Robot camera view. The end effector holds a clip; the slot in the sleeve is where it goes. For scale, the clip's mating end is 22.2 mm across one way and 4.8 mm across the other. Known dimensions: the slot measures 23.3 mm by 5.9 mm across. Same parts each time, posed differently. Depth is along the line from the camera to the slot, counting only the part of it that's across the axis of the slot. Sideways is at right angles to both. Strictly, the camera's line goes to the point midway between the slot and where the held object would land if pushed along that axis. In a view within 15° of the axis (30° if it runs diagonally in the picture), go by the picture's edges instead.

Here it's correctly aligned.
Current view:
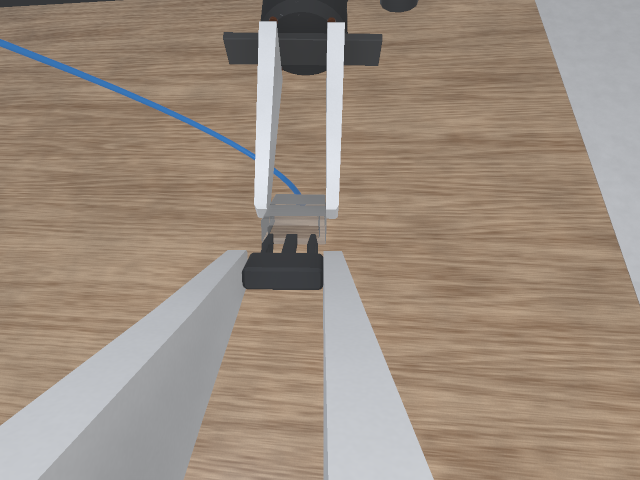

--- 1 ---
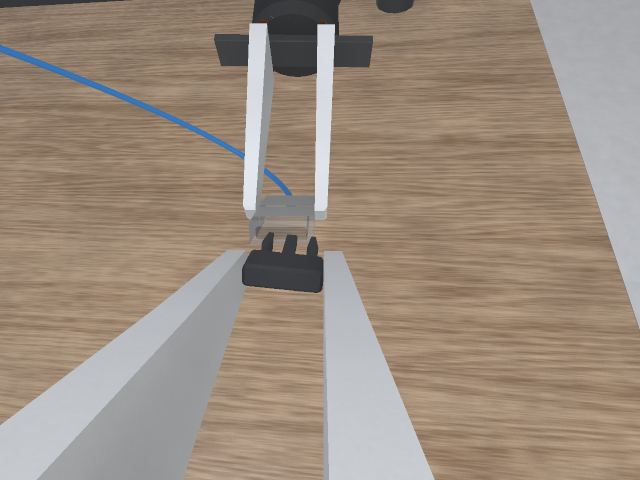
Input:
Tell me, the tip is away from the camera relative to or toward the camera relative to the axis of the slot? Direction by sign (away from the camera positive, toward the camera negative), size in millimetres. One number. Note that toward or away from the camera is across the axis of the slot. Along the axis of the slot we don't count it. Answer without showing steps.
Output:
-2.1
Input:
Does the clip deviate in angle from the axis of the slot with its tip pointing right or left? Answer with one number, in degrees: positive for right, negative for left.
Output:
0
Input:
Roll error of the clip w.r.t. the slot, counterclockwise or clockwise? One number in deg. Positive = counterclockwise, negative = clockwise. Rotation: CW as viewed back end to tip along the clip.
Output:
-6
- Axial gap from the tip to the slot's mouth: 11.4 mm

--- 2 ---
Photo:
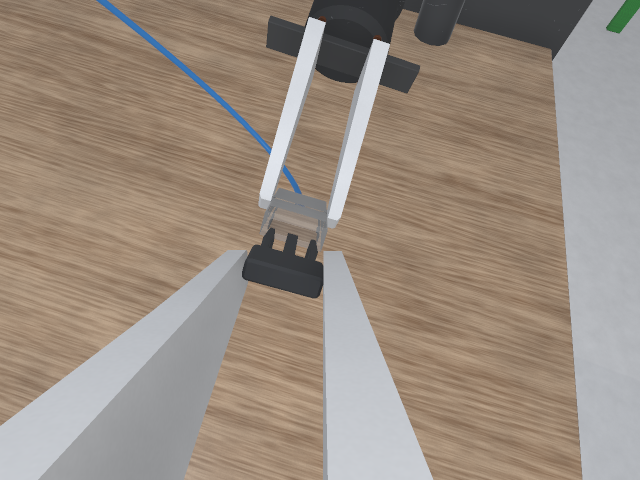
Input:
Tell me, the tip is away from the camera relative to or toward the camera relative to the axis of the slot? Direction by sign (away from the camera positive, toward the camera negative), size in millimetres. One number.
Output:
0.0
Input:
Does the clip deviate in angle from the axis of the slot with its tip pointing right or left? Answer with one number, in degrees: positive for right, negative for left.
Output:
0
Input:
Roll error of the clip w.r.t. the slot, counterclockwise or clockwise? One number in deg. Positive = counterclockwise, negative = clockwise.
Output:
0
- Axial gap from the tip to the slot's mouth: 11.1 mm

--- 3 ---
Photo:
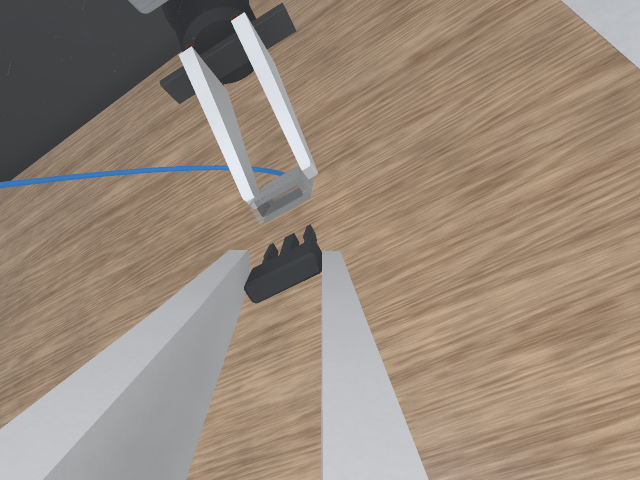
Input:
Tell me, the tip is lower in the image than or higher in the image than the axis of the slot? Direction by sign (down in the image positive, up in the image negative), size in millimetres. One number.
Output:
+10.0
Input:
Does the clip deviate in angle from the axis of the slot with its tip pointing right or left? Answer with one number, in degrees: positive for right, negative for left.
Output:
0
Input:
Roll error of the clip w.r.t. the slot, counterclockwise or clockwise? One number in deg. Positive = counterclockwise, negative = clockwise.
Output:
-2
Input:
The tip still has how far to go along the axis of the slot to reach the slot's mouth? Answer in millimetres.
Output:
Can't tell exactly from nearly end-on: roughly 15 to 36 mm. A look from the side would settle it.

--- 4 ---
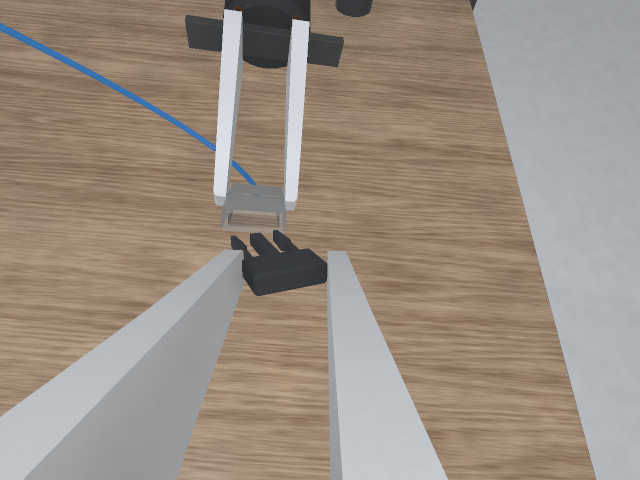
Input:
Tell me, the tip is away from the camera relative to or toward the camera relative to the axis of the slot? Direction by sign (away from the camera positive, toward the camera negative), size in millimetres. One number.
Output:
+1.9
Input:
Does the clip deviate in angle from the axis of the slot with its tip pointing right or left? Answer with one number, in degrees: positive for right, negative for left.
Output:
-18
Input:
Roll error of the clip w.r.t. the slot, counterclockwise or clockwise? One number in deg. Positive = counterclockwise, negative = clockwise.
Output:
+6
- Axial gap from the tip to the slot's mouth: 19.6 mm

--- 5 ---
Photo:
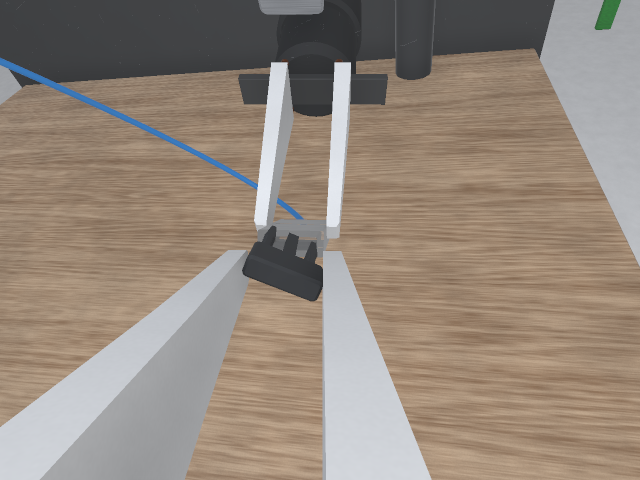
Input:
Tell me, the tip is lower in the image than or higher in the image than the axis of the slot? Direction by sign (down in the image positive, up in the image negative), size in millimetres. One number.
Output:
-2.6
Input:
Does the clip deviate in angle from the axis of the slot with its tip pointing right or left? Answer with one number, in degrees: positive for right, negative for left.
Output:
-4
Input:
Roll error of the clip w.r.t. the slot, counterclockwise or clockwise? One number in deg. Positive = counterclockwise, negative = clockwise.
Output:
-23
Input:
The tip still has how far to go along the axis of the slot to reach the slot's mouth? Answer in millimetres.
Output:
Can't tell exactly from nearly end-on: roughly 0 to 11 mm. A look from the side would settle it.

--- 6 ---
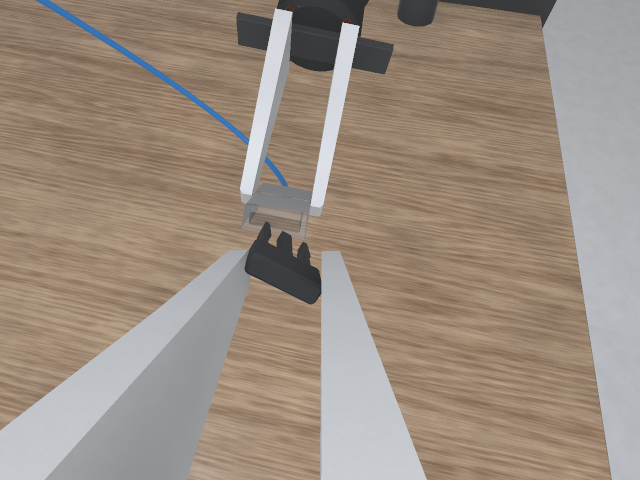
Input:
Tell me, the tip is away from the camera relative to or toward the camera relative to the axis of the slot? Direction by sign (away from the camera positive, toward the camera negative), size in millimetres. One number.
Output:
+1.0
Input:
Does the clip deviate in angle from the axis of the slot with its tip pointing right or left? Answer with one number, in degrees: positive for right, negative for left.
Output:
-6
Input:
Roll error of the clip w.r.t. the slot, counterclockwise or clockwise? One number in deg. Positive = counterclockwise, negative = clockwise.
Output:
-21
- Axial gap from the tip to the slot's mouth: 12.4 mm

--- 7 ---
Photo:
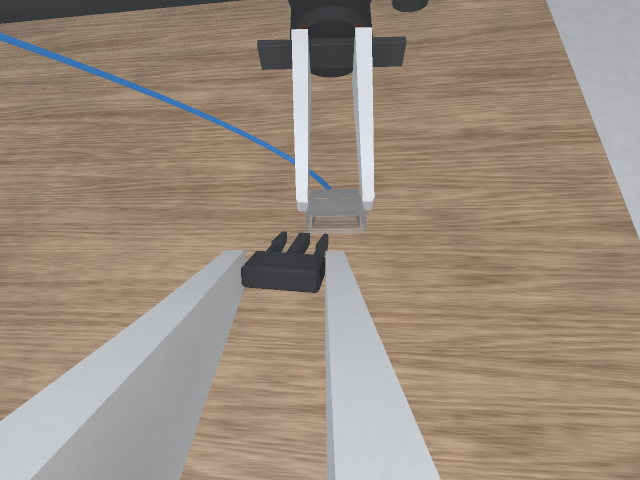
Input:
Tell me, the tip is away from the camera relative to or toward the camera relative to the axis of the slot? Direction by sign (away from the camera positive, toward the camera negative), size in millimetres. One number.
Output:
-0.3
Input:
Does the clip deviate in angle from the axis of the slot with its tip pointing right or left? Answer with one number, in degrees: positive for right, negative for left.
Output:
+8
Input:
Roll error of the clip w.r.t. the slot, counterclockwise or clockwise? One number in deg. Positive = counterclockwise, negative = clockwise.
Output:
-2
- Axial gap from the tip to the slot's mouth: 28.1 mm
